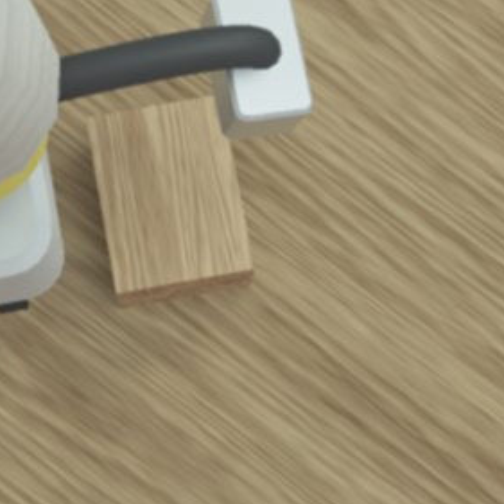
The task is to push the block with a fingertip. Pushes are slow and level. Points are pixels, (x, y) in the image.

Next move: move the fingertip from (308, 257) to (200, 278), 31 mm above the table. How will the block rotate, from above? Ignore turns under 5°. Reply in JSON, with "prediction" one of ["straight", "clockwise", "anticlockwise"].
{"prediction": "clockwise"}
